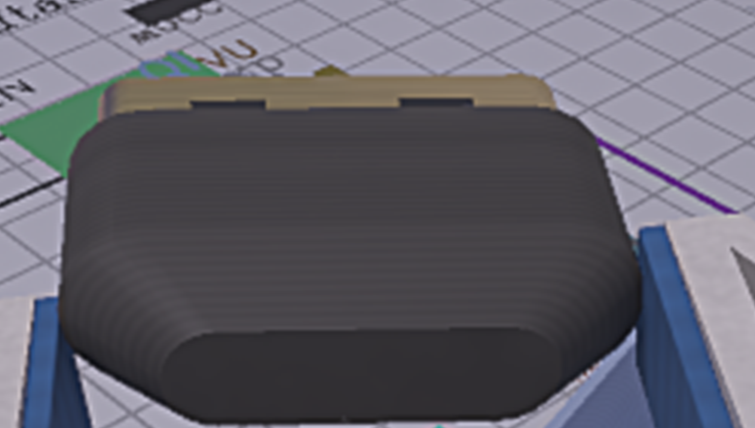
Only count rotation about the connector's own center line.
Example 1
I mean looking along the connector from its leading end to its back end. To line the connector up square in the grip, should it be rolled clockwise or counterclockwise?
Clockwise
